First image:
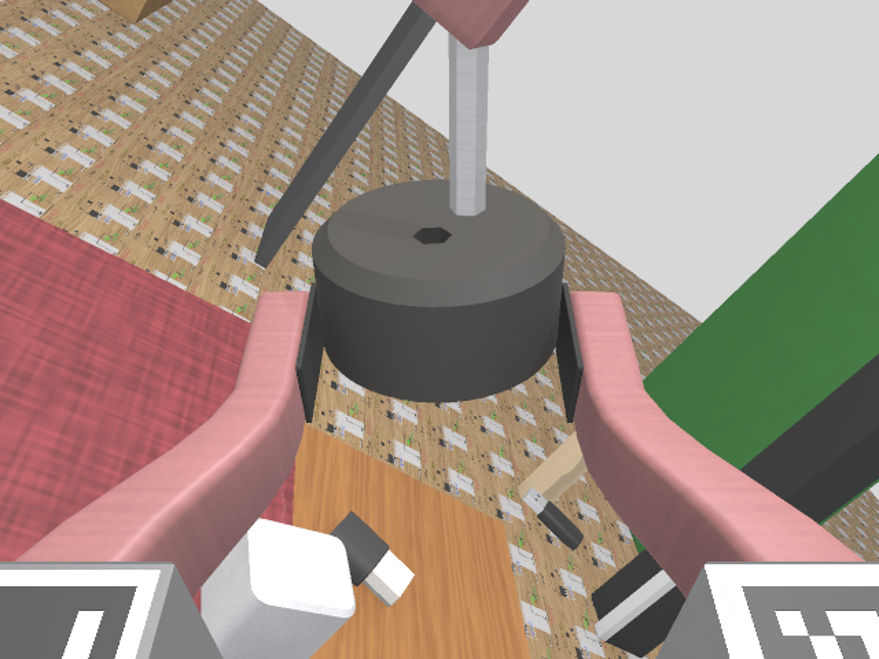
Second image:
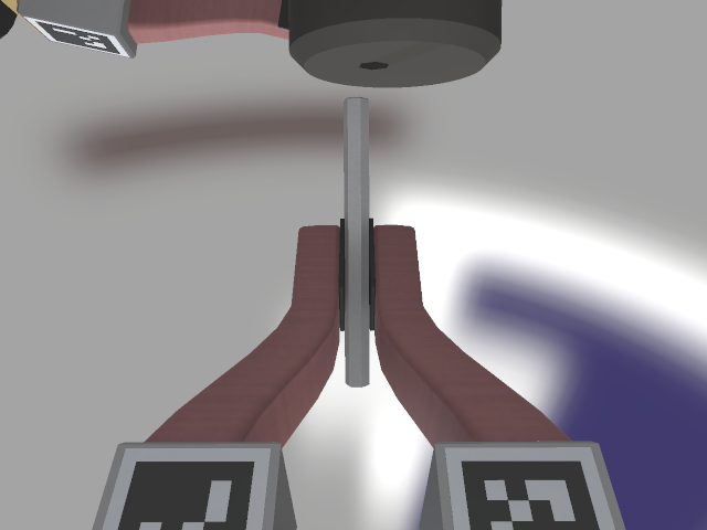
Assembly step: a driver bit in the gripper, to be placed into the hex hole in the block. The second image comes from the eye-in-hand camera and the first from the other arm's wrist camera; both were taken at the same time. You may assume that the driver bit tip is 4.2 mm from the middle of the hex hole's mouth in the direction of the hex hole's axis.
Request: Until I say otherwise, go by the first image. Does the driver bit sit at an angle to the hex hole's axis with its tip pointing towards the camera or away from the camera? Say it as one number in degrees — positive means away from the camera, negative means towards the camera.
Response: 0
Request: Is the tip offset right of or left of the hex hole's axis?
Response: Right
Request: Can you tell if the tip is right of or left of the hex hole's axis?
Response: Right
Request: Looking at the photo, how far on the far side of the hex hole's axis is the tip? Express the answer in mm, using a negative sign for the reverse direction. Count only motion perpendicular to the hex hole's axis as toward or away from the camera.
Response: -2
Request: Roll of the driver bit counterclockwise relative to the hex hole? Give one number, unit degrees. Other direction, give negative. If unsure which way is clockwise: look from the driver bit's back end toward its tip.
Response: -13
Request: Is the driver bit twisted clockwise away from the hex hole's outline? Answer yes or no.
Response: Yes
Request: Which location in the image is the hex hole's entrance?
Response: (432, 235)
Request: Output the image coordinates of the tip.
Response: (467, 210)
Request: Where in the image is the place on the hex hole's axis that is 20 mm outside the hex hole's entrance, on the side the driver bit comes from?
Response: (428, 68)
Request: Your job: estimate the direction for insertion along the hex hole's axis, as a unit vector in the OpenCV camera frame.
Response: [0.01, 0.82, 0.57]
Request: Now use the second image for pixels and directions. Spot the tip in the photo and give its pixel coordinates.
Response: (356, 99)
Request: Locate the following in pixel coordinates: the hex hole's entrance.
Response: (373, 65)
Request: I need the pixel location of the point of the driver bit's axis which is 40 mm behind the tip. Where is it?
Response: (357, 345)
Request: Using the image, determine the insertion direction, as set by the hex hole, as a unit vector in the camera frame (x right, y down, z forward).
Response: [0.00, -1.00, -0.08]
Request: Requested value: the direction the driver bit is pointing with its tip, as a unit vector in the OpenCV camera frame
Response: [0.00, -1.00, -0.08]
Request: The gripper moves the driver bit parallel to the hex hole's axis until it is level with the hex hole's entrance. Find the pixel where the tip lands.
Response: (356, 72)
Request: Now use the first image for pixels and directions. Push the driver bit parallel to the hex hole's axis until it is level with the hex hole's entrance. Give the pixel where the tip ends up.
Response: (467, 242)
